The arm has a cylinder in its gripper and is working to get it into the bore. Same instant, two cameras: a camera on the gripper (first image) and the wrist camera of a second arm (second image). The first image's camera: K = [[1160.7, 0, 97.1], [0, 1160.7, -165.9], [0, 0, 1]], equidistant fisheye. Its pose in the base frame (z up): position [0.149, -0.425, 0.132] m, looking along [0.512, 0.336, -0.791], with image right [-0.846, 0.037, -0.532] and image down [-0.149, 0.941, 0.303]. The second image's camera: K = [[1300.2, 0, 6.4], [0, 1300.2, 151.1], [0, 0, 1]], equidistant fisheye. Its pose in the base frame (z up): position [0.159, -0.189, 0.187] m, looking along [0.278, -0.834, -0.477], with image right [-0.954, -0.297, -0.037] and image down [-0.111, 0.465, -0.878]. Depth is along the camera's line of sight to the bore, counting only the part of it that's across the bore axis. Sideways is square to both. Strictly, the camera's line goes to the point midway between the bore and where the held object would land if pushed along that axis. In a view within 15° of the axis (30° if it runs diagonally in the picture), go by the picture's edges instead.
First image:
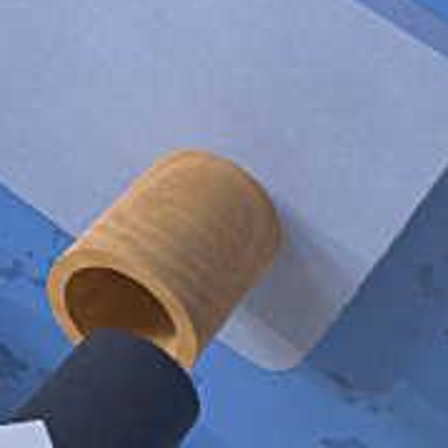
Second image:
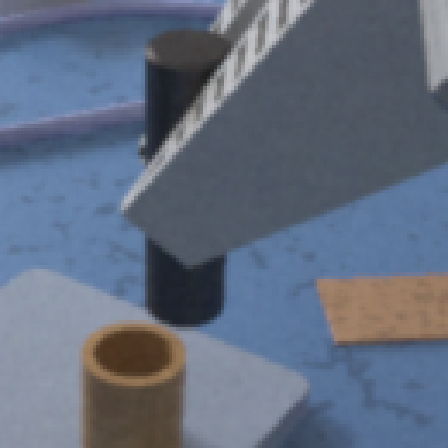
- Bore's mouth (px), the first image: [119, 319]
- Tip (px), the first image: [141, 377]
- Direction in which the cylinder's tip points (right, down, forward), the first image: [0.54, -0.34, 0.77]
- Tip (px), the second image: [184, 306]
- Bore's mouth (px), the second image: [133, 352]
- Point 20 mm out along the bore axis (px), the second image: [136, 244]
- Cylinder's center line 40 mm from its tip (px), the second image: [189, 74]
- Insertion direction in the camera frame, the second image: [0.04, 0.88, 0.48]
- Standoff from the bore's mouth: 8.0 mm
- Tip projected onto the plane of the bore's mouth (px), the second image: [182, 348]
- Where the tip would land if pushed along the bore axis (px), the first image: [186, 323]
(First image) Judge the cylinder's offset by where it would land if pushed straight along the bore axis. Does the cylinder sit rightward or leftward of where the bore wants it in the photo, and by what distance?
Rightward, 5.0 mm
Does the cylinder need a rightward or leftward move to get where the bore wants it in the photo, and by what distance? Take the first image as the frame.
Leftward, 5.0 mm
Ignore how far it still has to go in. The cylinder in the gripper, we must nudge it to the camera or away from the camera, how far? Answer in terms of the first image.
Away from the camera, 5.9 mm.
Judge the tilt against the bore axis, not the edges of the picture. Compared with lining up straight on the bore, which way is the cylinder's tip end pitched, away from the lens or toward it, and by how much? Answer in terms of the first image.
Toward the lens, 2.4°
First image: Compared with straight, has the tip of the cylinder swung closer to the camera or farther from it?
closer
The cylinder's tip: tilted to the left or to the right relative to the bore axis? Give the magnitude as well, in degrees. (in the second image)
Right, 0.9°
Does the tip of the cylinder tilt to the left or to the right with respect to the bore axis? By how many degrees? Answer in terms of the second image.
Right, 0.9°
